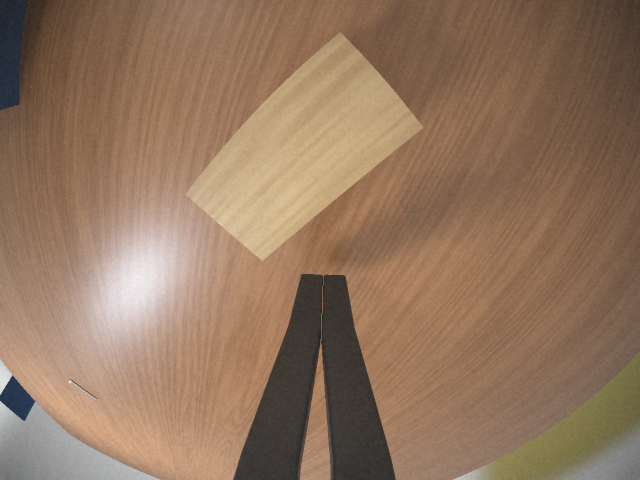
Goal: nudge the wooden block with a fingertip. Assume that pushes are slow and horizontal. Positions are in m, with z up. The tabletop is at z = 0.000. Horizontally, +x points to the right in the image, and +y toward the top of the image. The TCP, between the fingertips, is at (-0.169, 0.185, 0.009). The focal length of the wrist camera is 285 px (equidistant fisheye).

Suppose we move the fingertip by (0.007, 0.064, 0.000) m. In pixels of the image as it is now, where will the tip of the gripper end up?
(344, 130)

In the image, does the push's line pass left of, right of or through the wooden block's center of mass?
Right of it

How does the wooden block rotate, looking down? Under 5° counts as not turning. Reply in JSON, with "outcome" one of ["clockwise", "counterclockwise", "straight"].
{"outcome": "counterclockwise"}

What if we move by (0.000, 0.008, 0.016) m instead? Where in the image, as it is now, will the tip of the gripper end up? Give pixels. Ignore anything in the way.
(322, 296)

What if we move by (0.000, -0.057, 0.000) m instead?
(322, 360)

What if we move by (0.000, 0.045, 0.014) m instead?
(322, 200)

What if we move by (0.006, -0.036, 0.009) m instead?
(333, 352)

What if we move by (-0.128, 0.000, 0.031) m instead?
(62, 305)
